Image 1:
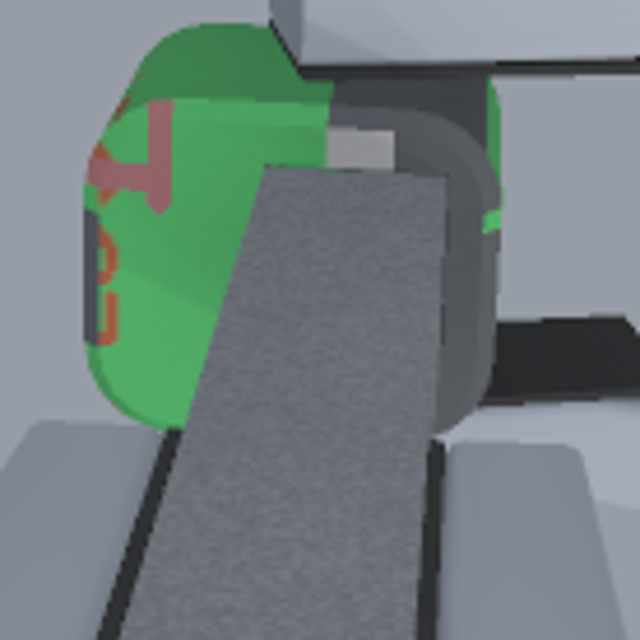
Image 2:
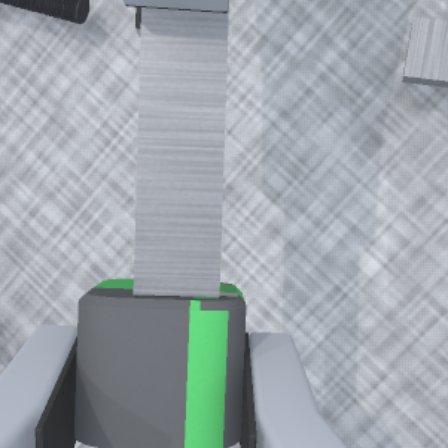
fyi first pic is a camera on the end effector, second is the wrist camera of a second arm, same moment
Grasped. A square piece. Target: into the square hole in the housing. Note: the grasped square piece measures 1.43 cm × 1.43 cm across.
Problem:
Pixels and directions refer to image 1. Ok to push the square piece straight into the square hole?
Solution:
Yes. It's lined up and straight, so push it straight in.
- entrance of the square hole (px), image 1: (354, 256)
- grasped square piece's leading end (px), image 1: (353, 257)
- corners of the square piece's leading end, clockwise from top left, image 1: (264, 166), (447, 175), (439, 345), (260, 336)
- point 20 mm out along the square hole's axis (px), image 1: (337, 356)
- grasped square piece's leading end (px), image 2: (178, 290)
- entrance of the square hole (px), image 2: (178, 292)
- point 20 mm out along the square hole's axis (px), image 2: (182, 178)
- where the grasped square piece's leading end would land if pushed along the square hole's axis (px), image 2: (178, 292)
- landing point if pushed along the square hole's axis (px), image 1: (353, 256)

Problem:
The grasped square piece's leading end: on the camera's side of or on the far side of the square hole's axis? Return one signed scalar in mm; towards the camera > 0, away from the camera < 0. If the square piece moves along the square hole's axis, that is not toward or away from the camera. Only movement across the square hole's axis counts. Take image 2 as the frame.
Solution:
-0.1

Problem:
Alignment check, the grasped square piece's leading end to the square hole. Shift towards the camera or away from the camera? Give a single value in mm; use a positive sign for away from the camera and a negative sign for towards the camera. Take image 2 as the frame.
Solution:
-0.1
